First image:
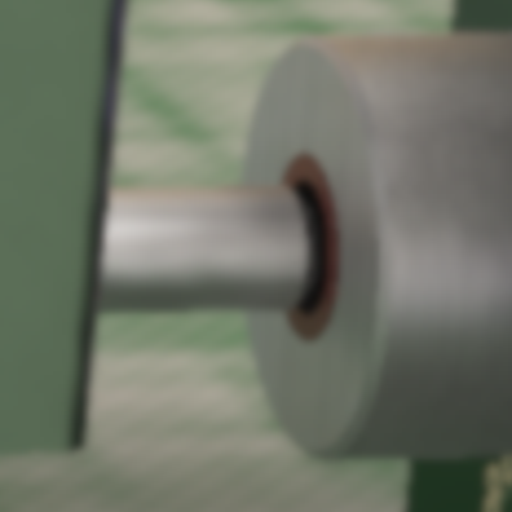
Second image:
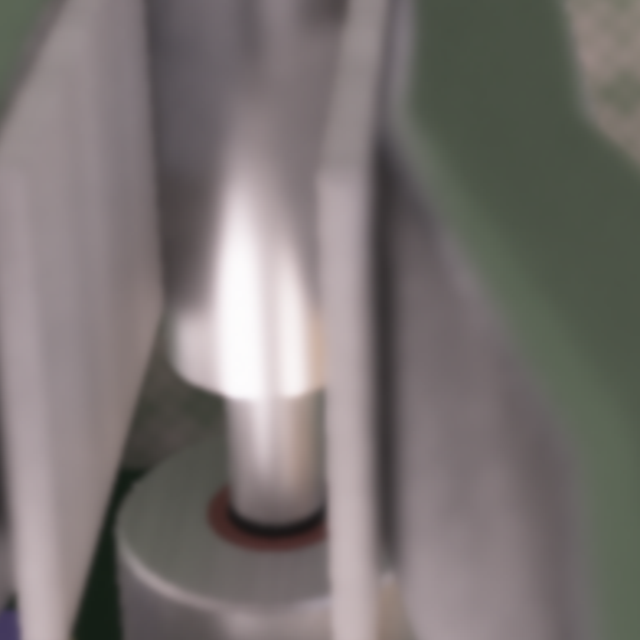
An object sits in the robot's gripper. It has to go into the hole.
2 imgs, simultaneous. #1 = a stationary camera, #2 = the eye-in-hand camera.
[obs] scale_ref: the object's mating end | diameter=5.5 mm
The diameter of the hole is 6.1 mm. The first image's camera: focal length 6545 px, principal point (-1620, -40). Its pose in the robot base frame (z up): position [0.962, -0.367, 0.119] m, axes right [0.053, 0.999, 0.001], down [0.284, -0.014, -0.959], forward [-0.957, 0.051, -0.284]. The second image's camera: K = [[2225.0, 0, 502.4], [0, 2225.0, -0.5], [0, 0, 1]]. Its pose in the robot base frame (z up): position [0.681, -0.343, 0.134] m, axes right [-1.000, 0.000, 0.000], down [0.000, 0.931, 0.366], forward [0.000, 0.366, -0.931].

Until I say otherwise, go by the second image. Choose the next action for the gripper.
It's lined up and straight, so push it straight in.
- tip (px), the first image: (303, 247)
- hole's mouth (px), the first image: (306, 247)
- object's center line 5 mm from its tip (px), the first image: (191, 249)
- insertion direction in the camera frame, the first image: [1.00, -0.01, 0.05]
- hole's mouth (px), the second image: (279, 509)
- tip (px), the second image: (279, 507)
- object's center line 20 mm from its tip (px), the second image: (265, 196)
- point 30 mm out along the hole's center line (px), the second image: (258, 30)
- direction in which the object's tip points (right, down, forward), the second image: [0.00, 0.93, 0.36]
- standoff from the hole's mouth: 0.2 mm
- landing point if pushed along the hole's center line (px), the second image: (279, 509)
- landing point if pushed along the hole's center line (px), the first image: (306, 247)
